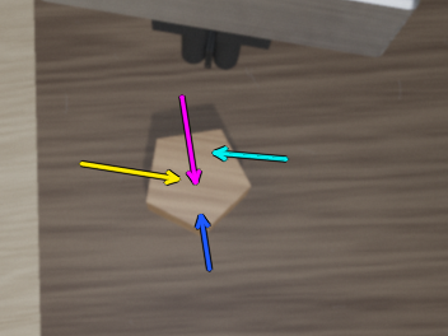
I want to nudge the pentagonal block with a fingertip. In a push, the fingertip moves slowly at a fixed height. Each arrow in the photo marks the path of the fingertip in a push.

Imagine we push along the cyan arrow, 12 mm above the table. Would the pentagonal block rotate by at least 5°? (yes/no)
yes
